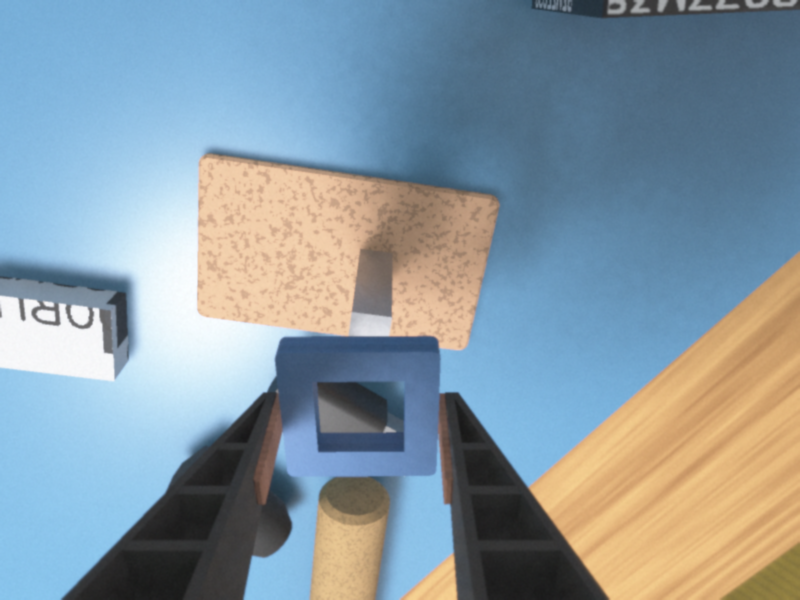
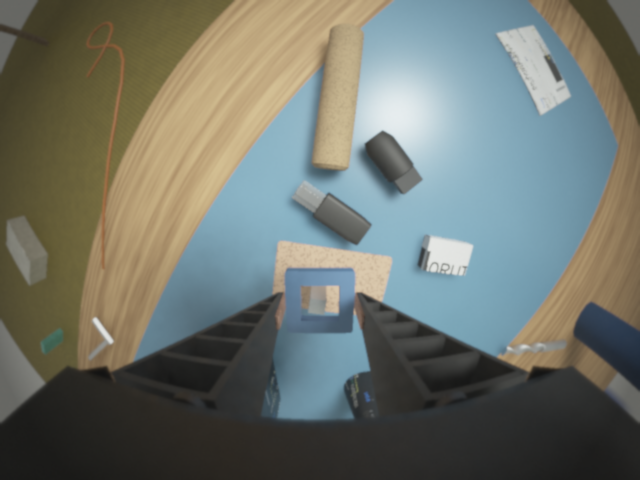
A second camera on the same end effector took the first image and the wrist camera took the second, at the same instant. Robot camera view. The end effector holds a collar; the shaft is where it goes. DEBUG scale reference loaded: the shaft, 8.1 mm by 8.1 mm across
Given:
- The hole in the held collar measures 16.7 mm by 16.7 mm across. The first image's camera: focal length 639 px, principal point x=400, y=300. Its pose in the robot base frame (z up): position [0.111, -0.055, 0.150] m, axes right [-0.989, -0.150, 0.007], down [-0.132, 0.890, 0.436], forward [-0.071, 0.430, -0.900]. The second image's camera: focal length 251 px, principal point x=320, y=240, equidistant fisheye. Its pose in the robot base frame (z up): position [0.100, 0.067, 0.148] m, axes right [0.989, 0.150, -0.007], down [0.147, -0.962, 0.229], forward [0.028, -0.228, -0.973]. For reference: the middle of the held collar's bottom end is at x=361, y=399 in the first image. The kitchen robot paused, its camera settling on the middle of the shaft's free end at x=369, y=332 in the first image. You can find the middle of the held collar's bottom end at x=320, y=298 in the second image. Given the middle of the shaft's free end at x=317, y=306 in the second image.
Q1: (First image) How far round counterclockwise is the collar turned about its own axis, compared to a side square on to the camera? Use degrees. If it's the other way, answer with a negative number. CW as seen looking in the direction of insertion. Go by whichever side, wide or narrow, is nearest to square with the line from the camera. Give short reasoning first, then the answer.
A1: Across its leading end, its midline runs from x=285, y=399 to x=436, y=398
Square to the camera, that would run from x=285, y=394 to x=436, y=403
So it's rolled about 5° counterclockwise
Final answer: 5
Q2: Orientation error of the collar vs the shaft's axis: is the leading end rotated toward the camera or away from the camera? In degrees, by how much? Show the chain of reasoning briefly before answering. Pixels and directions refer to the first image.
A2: If it were straight, the collar would be seen about 35° from end-on
It's seen about 38° from end-on
Its rear end leans 38 - 35 = 3° away from the camera, so its leading end points toward the camera
Final answer: toward, 3°
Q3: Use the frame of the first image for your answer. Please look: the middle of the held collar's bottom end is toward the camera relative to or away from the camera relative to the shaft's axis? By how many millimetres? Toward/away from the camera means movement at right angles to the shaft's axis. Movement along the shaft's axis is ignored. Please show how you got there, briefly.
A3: The first image: leading end at x=361, y=399, shaft at x=369, y=332
The second image: leading end at x=320, y=298, shaft at x=317, y=306
Let g be the gap along the axis, d the offset away from the first image's camera, and s the offset to the right in the first image
s ≈ -0.5 mm
In the first image it looks 13.0 mm out along the axis: 0.48 g + 0.88 d = 13.0
In the second image it looks -3.6 mm out along the axis: 0.48 g - 0.88 d - 0.05 s = -3.6
Solving: g = 9.8 mm, d = 9.4 mm
Final answer: away, 9.4 mm
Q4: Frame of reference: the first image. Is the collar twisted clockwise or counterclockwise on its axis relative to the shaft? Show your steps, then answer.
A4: Across its leading end, its midline runs from x=285, y=399 to x=436, y=398
Matched to the shaft, that would run from x=285, y=390 to x=435, y=407
So it's rolled about 9° counterclockwise
Final answer: counterclockwise
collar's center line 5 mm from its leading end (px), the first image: x=360, y=415
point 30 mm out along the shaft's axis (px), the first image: x=362, y=423
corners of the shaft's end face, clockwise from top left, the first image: x=351, y=312, x=392, y=317, x=386, y=352, x=346, y=347
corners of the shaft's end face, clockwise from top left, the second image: x=310, y=298, x=326, y=300, x=324, y=314, x=308, y=312
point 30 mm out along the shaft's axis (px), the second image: x=316, y=342
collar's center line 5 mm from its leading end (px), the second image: x=319, y=303
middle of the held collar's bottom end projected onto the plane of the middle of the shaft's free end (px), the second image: x=320, y=289
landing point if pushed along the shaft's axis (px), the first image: x=363, y=372
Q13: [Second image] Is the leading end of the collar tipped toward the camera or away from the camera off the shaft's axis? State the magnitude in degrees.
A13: away, 3°
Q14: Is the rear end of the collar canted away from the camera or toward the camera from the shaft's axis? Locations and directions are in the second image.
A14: toward
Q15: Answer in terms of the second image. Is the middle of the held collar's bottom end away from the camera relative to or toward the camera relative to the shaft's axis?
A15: toward
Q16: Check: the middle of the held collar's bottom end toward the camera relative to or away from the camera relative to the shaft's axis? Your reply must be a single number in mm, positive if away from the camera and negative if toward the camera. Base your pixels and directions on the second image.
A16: -9.4
